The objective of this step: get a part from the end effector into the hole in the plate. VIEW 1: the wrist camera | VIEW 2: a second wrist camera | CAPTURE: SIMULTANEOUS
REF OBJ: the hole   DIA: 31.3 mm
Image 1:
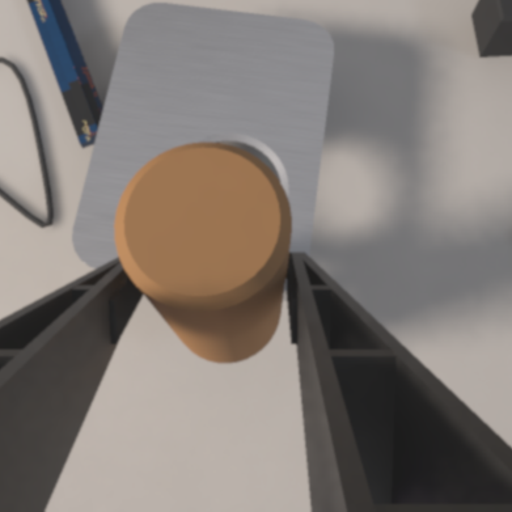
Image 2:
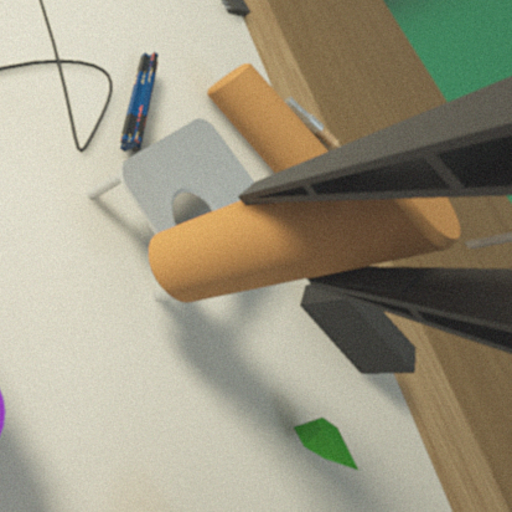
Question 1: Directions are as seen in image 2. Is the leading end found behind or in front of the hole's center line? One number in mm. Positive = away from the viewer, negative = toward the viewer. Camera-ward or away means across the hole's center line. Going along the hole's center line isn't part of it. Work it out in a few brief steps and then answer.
Image 2: leading end at x=172, y=267, hole at x=200, y=222
Image 1: leading end at x=227, y=308, hole at x=227, y=188
Let g be the gap along the axis, d the offset away from image 2's camera, and s the offset downward in image 2
s ≈ 13.7 mm
In image 2 it looks -16.7 mm out along the axis: 0.84 g + 0.54 d - 0.02 s = -16.7
In image 1 it looks -31.8 mm out along the axis: 0.34 g + 0.79 d - 0.51 s = -31.8
Solving: g = 0.9 mm, d = -31.8 mm
=> -31.8
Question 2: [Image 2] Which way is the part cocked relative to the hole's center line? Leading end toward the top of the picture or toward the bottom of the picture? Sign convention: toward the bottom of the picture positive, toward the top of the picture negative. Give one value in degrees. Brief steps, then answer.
Leading end at x=172, y=267
50 mm back along its center line: x=310, y=225
If it were straight, that would be at x=309, y=227
The difference has a component of 1.4 px toward the top of the picture
At about 3.53 px/mm, that's 1.4 / 3.53 = 0.4 mm
Its rear end leans asin(0.4 / 50) = 0° that way
=> 0
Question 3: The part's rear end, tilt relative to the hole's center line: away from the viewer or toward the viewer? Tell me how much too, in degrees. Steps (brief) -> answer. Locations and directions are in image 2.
Leading end at x=172, y=267
50 mm back along its center line: x=310, y=225
If it were straight, that would be at x=309, y=227
The difference has a component of 2.2 px away from the viewer
At about 1.61 px/mm, that's 2.2 / 1.61 = 1.4 mm
Its rear end leans asin(1.4 / 50) = 2° that way, so its leading end points toward the viewer
=> away, 2 deg
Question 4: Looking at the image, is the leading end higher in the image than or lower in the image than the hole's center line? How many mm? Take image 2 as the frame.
lower, 13.7 mm
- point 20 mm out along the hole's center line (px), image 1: x=223, y=163
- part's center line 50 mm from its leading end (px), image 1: x=213, y=260
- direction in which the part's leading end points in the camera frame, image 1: [0.00, 0.38, 0.93]
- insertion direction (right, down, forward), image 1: [0.00, 0.35, 0.94]
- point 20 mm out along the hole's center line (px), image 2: x=243, y=206
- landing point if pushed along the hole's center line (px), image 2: x=170, y=267
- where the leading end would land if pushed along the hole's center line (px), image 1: x=227, y=308
